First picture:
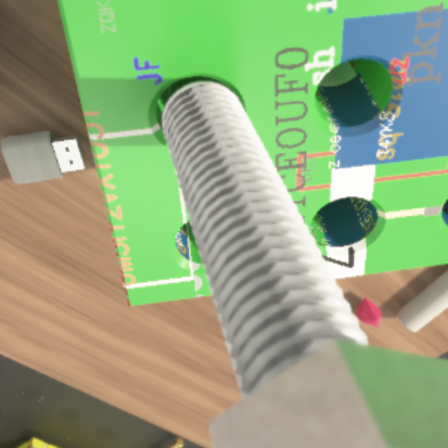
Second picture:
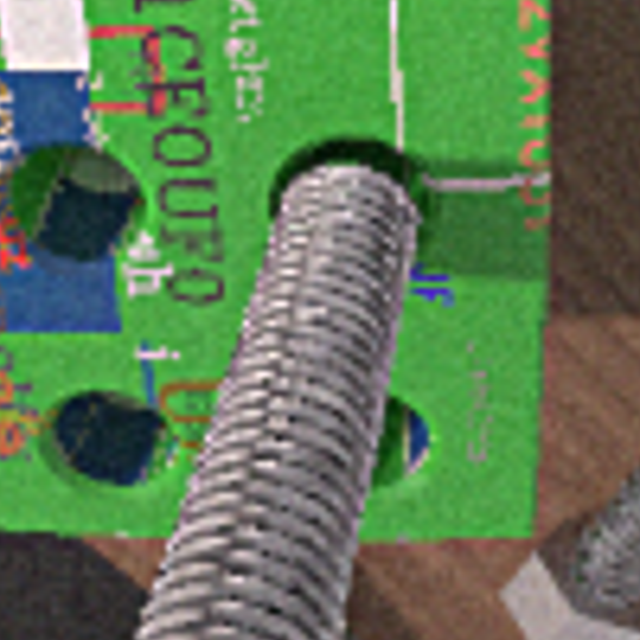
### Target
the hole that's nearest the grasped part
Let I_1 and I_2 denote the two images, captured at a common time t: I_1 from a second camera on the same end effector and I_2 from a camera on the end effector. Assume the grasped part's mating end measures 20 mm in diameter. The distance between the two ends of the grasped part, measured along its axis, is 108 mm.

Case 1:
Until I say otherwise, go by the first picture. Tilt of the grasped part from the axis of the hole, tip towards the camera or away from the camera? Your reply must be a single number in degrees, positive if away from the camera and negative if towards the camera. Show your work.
Tip at (201,116)
50 mm back along its center line: (252,241)
If it were straight, that would be at (225,266)
The difference has a component of 17.5 px towards the camera
At about 3.81 px/mm, that's 17.5 / 3.81 = 4.6 mm
Its tail end leans asin(4.6 / 50) = 5° that way, so its tip points away from the camera
=> 5
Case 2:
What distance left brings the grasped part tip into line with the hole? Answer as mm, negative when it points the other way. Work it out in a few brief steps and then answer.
Tip at (201,116), hole at (197,115)
Gap along the axis ≈ 1.5 mm
Pushed straight in, it lands at (200,112)
Its miss has a component of 3.4 px right
Scale that way ≈ 4.06 px/mm
Offset = 3.4 / 4.06 = 0.8 mm
=> 0.8
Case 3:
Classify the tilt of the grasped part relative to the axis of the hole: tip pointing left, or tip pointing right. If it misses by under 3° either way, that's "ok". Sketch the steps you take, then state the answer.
Tip at (201,116)
50 mm back along its center line: (252,241)
If it were straight, that would be at (225,266)
The difference has a component of 30.8 px right
At about 5.47 px/mm, that's 30.8 / 5.47 = 5.6 mm
Its tail end leans asin(5.6 / 50) = 6° that way, so its tip points left
=> Left
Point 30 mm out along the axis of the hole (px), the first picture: (209,194)
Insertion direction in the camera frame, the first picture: [-0.13, -0.61, 0.78]
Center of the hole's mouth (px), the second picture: (354,206)
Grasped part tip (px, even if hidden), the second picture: (348,217)
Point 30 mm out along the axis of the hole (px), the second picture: (345,332)
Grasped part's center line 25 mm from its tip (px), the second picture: (319,335)
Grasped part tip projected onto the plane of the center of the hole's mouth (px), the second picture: (349,211)
